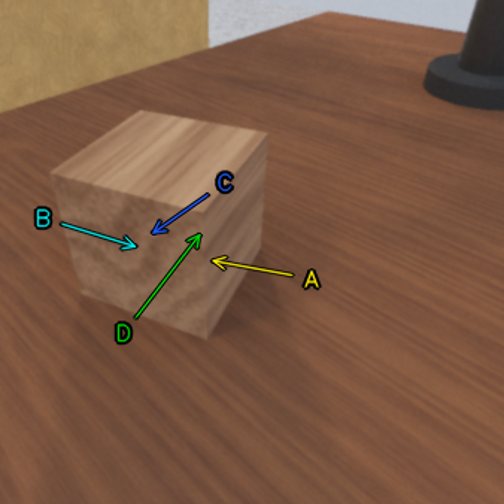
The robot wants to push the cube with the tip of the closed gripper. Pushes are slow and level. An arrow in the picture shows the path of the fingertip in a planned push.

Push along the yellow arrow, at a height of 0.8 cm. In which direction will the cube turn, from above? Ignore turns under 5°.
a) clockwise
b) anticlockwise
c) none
c

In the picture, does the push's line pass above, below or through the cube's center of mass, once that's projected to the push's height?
Through it

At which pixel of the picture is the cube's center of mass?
(171, 216)

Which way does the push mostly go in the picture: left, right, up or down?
left

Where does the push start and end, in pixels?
From (292, 275) to (213, 260)
